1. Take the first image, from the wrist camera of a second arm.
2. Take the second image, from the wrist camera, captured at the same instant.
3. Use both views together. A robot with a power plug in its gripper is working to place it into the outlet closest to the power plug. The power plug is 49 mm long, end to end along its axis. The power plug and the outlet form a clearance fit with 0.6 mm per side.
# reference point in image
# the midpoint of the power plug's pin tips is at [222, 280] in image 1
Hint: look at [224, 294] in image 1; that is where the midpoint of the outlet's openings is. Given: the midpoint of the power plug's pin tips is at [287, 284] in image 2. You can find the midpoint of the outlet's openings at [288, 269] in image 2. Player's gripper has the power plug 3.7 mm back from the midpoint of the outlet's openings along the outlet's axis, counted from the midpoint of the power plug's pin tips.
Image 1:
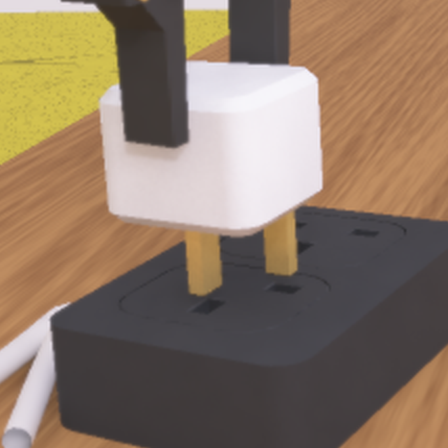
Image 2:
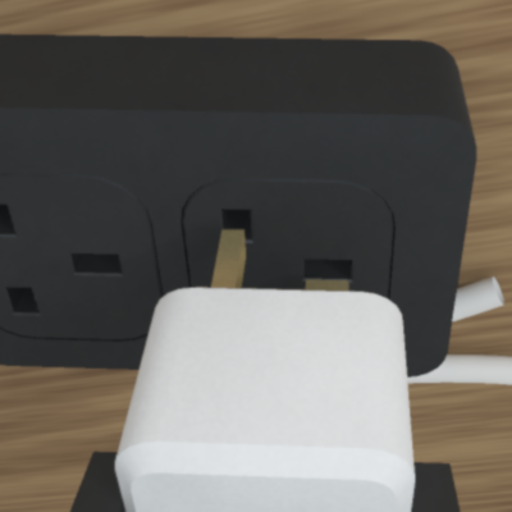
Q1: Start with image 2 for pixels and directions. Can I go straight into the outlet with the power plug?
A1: Yes. It's lined up and straight, so push it straight in.
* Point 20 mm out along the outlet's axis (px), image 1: [218, 215]
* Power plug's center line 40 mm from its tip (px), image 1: [211, 118]
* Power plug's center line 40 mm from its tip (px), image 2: [271, 484]
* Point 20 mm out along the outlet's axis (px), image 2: [282, 353]
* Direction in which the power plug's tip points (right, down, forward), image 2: [0.04, -0.57, 0.82]
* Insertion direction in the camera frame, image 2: [0.04, -0.57, 0.82]
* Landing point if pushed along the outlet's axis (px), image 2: [288, 270]
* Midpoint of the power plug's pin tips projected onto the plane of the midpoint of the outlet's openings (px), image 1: [223, 294]
